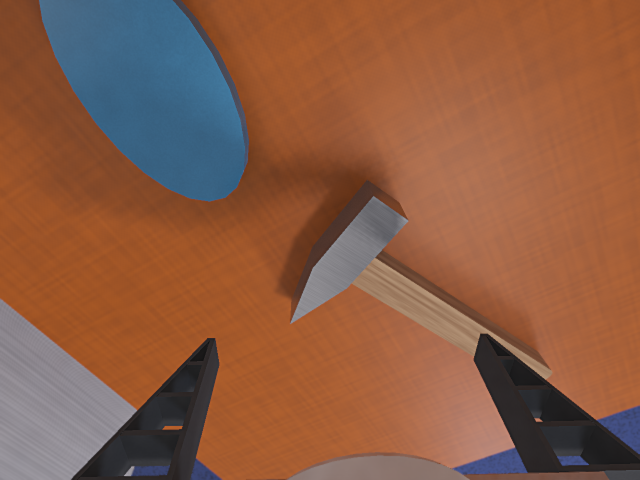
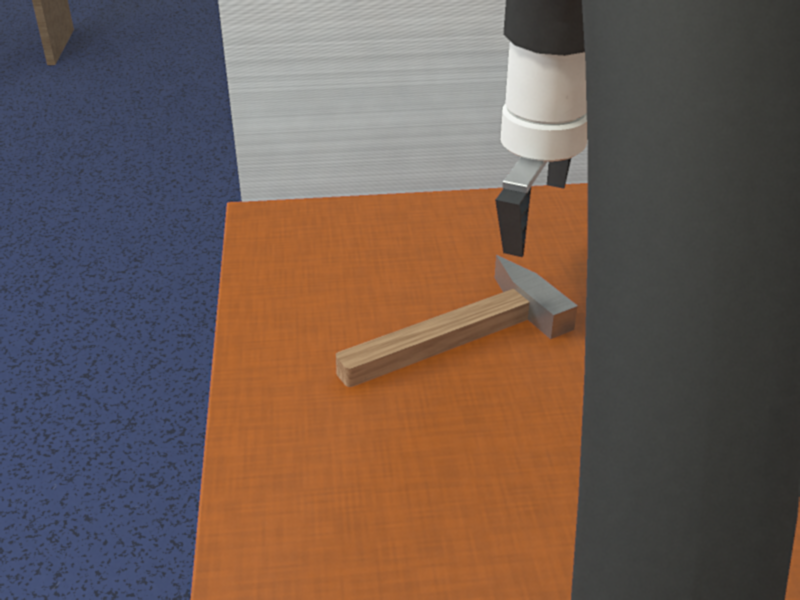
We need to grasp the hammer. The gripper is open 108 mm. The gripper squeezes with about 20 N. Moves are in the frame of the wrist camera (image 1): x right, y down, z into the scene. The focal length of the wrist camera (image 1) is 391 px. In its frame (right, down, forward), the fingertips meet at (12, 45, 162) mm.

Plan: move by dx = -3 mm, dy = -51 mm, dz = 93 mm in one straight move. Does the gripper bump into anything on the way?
Yes.

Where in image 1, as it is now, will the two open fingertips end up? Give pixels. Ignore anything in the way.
(250, 231) and (415, 230)

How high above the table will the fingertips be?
-23 mm

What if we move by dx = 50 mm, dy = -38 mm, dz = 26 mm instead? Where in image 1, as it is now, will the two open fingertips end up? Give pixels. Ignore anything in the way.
(335, 256) and (557, 253)

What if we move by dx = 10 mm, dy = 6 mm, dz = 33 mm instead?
(254, 344) and (469, 340)

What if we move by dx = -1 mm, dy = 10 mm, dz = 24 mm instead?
(228, 357) and (454, 353)

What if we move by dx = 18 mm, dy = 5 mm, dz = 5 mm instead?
(263, 359) and (513, 355)

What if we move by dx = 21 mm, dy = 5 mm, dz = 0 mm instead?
(268, 363) and (526, 359)

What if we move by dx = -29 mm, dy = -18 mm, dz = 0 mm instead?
(146, 306) and (406, 302)

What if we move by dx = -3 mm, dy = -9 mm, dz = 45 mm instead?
(234, 310) and (437, 307)
